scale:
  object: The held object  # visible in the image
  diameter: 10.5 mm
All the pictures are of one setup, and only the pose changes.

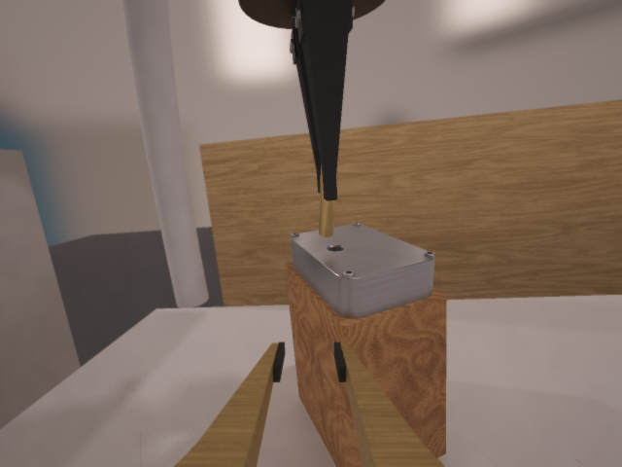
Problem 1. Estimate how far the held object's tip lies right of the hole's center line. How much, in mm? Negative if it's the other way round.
-6.3
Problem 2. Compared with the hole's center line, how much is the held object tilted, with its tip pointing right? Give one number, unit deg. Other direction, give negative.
-4
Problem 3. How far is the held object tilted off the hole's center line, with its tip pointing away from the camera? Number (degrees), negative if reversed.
18
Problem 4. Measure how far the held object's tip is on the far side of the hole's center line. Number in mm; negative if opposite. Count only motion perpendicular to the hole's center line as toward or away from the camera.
2.3
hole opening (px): (335, 248)
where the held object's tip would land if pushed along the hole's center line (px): (326, 247)

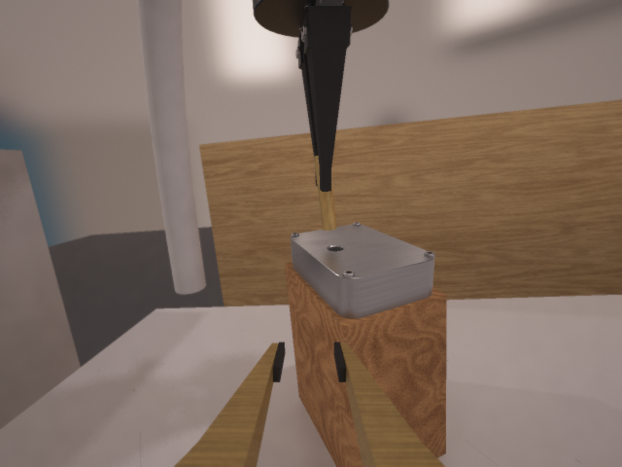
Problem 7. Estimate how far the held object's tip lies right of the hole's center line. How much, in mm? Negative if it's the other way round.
-4.0
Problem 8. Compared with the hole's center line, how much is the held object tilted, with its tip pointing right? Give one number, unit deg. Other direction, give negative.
5
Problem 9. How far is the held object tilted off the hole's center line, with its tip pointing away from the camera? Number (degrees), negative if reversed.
-1
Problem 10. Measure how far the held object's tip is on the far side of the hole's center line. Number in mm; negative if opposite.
13.4
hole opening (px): (335, 248)
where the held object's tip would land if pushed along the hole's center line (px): (330, 242)

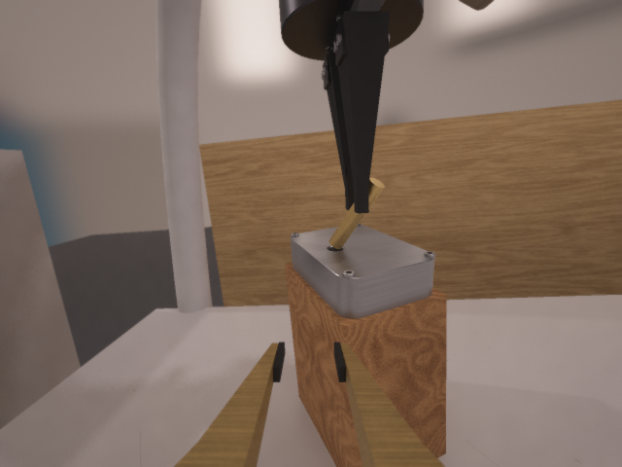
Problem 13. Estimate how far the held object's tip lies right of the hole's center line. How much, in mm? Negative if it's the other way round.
0.0
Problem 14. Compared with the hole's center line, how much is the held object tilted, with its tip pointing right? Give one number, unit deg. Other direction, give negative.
-30
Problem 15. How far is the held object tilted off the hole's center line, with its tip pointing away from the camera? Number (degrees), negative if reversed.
19
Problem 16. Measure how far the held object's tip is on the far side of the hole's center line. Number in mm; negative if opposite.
0.0
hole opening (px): (335, 248)
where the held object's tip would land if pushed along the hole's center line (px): (335, 248)
